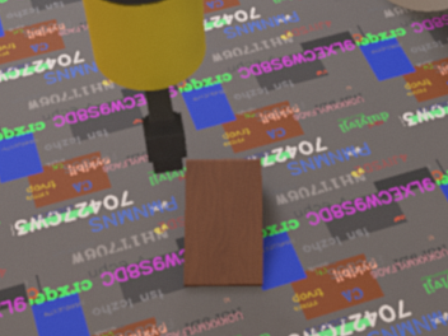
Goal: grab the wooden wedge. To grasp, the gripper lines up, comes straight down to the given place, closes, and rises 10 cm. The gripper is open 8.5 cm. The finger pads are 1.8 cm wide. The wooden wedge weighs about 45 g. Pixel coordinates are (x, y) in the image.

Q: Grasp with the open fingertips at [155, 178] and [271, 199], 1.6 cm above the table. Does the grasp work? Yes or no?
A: Yes
